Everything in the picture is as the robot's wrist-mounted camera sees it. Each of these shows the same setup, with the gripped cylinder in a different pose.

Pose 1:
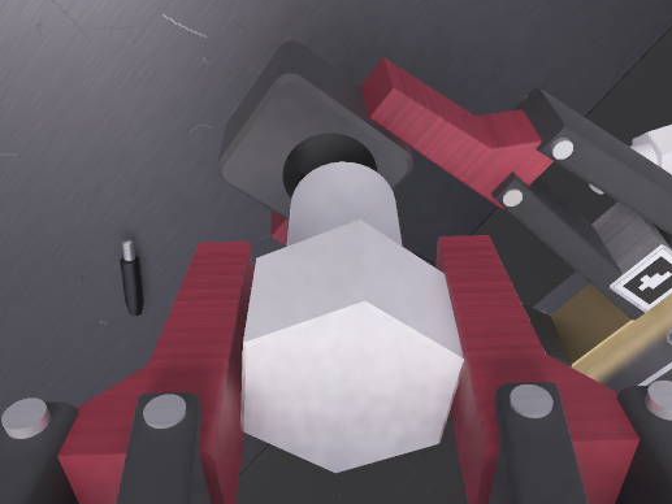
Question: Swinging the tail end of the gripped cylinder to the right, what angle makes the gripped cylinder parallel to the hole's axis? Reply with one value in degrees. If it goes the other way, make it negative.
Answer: 1
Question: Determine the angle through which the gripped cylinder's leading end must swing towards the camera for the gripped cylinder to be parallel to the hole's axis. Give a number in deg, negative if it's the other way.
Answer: 2
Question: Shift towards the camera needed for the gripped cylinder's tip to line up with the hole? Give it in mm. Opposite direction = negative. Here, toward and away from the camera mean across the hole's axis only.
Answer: -3.7
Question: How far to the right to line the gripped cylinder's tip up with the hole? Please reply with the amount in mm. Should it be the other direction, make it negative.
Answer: -2.3
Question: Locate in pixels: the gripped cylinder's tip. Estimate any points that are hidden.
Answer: x=343, y=204

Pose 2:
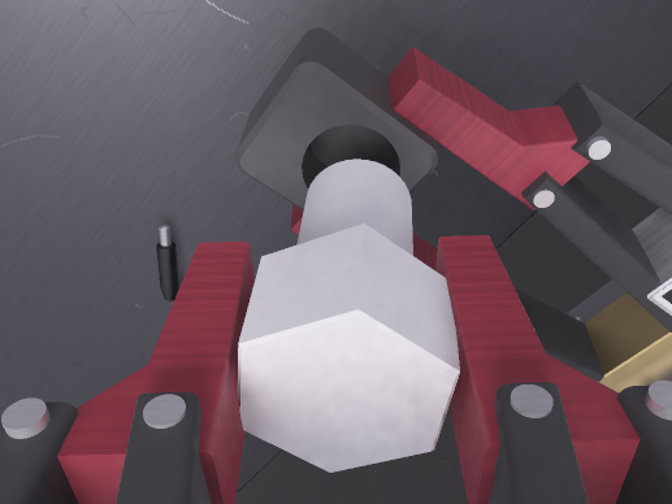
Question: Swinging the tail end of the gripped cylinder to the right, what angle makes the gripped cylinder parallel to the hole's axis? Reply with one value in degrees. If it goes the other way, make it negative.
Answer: 1
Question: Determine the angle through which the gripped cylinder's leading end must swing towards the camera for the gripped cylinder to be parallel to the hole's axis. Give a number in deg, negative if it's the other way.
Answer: 1
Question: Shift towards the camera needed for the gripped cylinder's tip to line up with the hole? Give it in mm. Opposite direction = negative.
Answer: -1.1
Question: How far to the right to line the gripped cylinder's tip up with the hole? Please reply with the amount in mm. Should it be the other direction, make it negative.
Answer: -2.0
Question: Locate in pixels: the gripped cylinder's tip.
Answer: x=359, y=201

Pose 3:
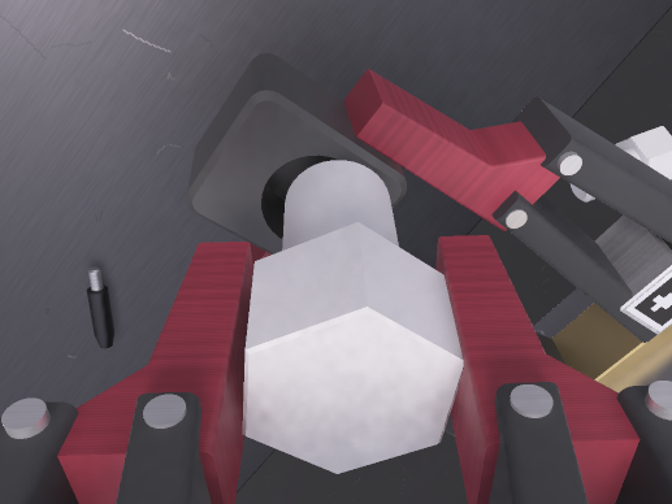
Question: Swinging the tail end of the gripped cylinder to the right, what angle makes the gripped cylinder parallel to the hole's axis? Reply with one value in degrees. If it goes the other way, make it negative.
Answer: 3
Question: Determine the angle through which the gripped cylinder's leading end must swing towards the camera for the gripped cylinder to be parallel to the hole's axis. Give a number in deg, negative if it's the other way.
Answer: 0
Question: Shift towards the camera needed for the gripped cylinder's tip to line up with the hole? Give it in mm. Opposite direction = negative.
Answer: -0.1
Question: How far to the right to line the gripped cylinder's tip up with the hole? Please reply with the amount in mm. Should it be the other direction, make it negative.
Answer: -4.3
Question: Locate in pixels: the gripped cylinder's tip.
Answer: x=337, y=202
